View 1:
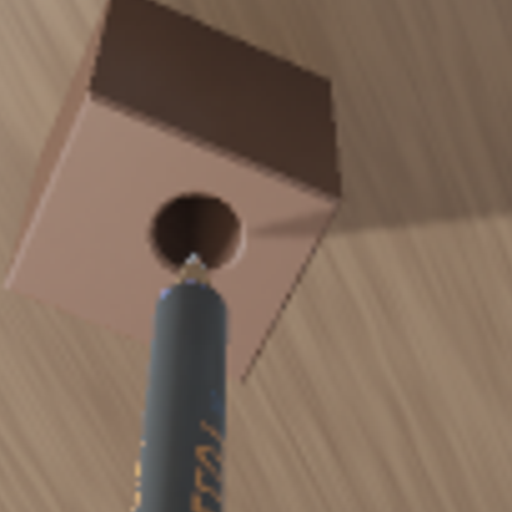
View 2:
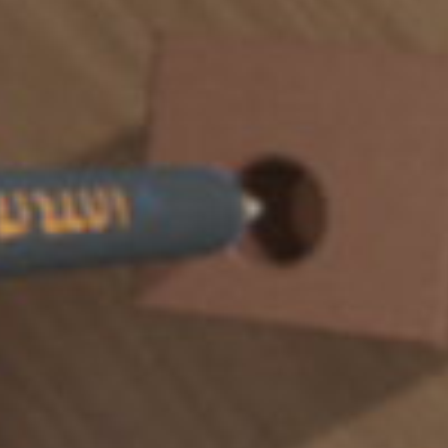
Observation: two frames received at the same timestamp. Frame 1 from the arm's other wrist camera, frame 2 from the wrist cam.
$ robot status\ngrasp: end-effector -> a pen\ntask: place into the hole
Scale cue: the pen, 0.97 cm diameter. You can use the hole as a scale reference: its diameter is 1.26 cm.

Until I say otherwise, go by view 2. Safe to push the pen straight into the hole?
Yes. It's lined up and straight, so push it straight in.
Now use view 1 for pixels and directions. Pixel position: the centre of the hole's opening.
(197, 235)
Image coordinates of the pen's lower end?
(195, 257)
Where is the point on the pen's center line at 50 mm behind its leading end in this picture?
(181, 466)
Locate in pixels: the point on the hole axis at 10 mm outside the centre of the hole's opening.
(195, 269)
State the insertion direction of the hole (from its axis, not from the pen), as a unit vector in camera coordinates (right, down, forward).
[0.00, -0.53, 0.85]
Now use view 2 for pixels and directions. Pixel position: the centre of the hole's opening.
(270, 213)
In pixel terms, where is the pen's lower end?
(254, 208)
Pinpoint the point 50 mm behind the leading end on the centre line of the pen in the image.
(64, 219)
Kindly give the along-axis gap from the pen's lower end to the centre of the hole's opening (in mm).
5 mm
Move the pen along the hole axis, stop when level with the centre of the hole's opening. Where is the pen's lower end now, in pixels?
(270, 207)
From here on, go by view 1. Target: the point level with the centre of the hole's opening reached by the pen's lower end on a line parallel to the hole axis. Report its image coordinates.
(196, 240)
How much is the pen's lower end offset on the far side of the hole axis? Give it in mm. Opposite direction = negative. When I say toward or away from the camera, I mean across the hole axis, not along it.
1
